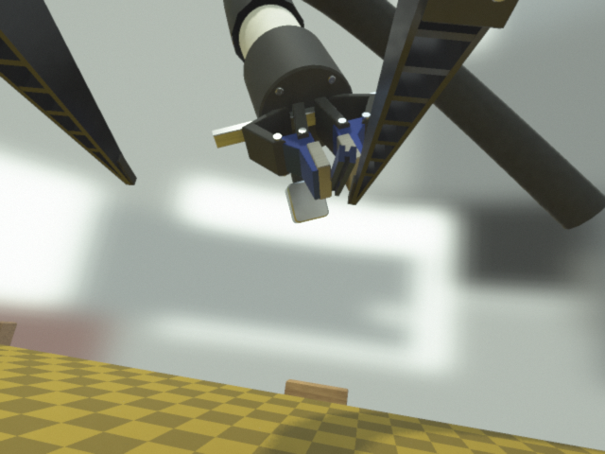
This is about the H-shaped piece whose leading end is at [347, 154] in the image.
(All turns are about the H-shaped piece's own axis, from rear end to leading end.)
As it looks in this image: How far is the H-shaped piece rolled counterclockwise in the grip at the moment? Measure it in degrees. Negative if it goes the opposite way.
-22
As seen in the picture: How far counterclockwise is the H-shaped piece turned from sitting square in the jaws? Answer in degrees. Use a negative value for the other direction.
-22
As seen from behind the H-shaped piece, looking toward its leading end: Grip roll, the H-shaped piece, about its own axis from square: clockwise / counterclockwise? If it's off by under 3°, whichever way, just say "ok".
counterclockwise
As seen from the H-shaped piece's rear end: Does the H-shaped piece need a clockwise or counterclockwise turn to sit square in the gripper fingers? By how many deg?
22° clockwise
